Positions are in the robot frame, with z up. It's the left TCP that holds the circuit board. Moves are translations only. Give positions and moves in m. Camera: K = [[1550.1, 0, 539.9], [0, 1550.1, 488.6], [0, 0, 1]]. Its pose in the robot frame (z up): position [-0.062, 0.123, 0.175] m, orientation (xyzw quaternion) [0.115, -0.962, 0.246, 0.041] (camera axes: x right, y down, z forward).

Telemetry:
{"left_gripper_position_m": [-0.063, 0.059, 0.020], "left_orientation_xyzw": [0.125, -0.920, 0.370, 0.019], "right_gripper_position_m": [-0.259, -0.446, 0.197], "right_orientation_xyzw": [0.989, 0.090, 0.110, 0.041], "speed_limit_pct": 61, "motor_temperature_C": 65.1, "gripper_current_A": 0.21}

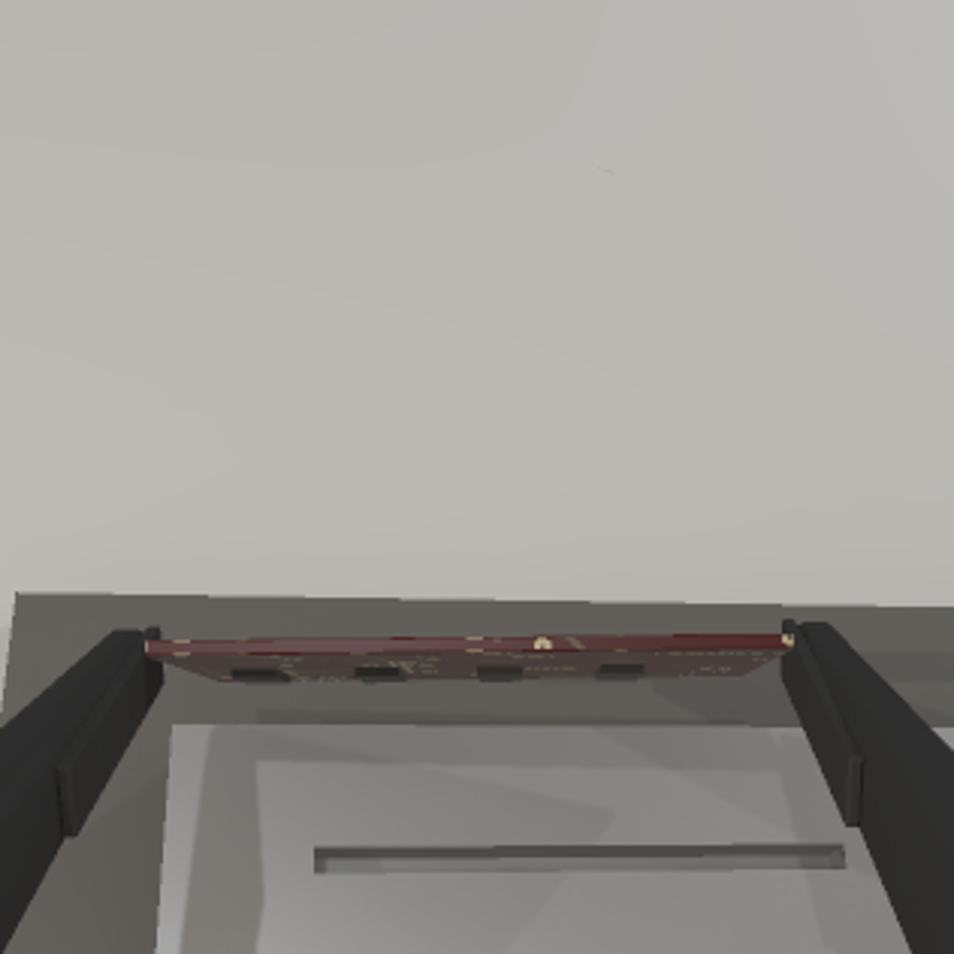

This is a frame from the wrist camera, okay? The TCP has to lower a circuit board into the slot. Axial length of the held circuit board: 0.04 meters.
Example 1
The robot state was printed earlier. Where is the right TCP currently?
[-0.259, -0.446, 0.197]

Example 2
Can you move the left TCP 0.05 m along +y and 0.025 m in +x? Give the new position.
[-0.038, 0.109, 0.020]

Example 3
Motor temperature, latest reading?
65.1 C
